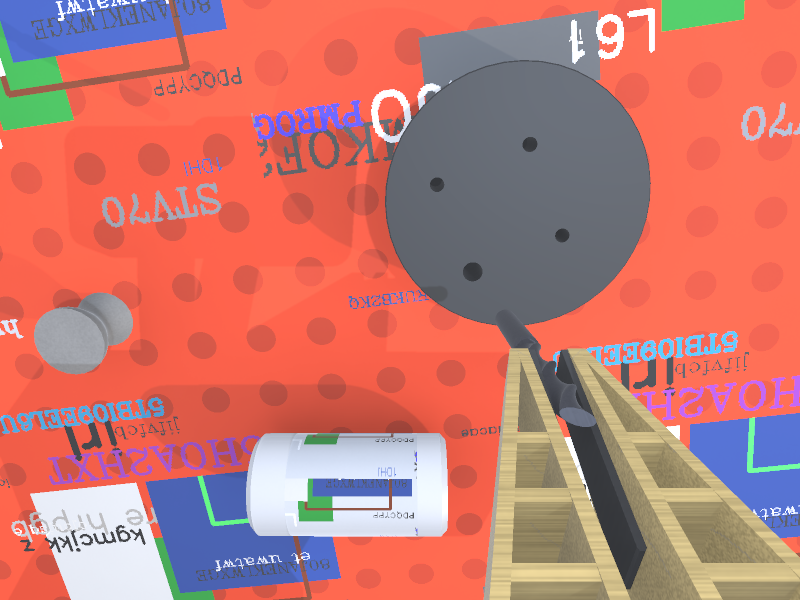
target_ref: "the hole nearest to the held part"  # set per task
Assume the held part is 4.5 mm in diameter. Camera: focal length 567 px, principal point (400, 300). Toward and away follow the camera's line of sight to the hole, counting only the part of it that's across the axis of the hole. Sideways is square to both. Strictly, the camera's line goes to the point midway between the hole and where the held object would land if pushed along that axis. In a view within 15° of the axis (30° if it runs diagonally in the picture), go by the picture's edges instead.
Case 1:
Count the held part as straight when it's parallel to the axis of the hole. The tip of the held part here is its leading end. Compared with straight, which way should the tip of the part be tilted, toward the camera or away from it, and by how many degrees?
Toward the camera, 8°
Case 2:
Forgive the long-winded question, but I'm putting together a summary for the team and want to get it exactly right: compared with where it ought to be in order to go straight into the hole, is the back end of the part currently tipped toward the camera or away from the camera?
Toward
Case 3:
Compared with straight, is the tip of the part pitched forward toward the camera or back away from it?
The tip is pitched back away from the camera.
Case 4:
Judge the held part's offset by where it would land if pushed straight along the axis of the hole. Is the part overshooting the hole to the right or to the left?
right
